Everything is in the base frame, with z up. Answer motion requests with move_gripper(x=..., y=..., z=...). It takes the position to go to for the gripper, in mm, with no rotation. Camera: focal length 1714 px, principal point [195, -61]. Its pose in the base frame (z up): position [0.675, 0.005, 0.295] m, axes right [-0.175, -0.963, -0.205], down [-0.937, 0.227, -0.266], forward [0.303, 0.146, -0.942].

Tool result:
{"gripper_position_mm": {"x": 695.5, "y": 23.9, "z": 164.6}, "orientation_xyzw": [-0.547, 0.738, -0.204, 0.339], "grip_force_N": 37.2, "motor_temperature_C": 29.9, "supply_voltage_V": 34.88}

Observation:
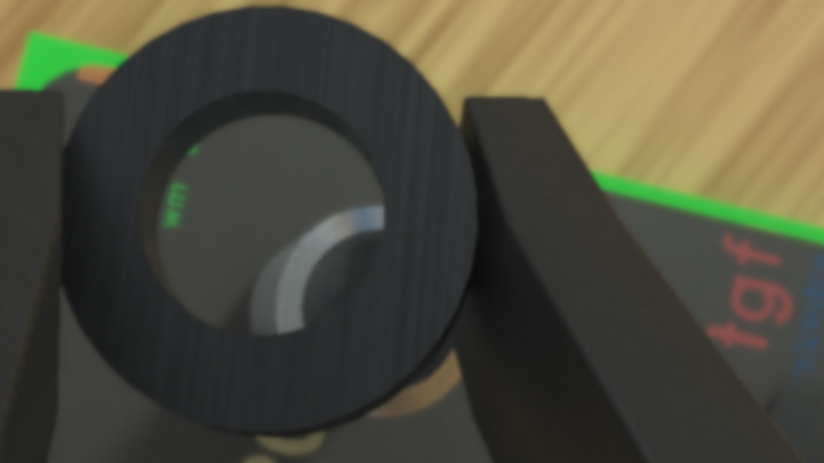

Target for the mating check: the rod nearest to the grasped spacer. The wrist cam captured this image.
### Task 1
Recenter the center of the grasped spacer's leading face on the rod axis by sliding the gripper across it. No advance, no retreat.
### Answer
move_gripper(x=688.0, y=15.8, z=162.2)
